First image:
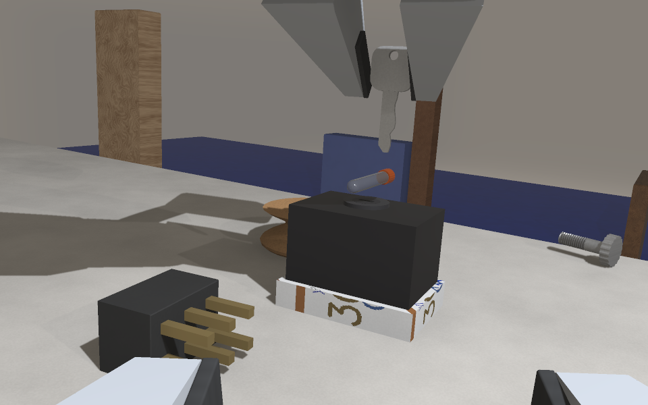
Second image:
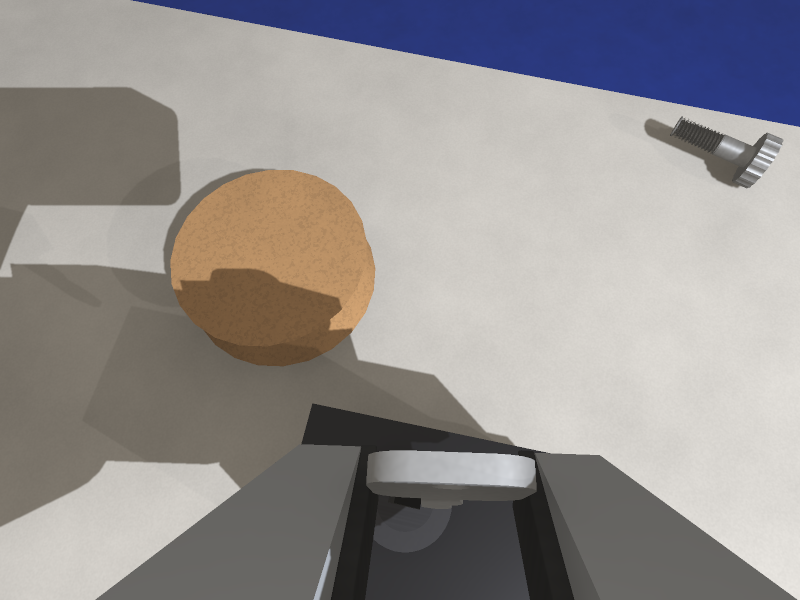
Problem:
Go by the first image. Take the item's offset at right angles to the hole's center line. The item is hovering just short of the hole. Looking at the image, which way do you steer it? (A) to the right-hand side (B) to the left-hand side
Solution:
B
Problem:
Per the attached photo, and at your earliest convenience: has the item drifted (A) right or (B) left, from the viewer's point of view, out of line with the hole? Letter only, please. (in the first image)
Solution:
A
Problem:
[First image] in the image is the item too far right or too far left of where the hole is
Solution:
too far right
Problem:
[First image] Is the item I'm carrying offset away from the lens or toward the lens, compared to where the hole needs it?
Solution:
It's offset toward the lens.
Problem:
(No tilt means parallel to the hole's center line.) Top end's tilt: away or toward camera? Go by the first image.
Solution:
away
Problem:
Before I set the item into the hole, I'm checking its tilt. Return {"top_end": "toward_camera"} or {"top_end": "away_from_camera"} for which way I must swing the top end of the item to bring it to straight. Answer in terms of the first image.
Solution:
{"top_end": "toward_camera"}
